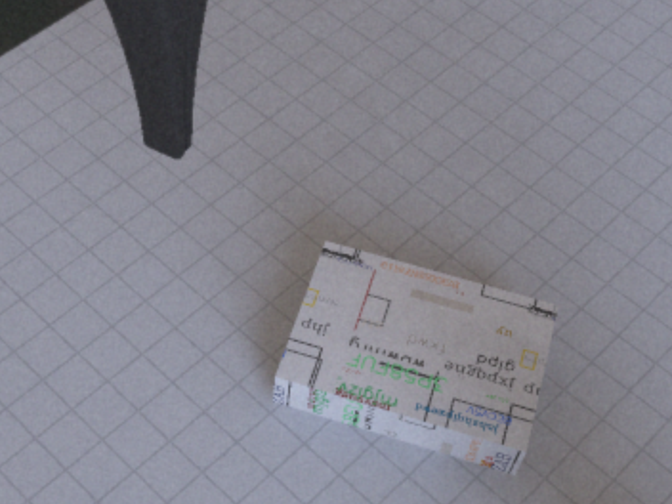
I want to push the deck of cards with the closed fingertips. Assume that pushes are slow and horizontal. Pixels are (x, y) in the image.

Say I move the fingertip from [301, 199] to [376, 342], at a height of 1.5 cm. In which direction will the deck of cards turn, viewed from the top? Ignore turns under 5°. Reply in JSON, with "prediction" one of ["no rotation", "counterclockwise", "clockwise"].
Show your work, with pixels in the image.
In the image, it goes mostly down.
The center of mass is at [416, 353]. Projected to the push's height, it's at [418, 345].
The push's line passes left of the center of mass.
Pushing down, left of the center of mass, turns it counterclockwise.
Answer: {"prediction": "counterclockwise"}
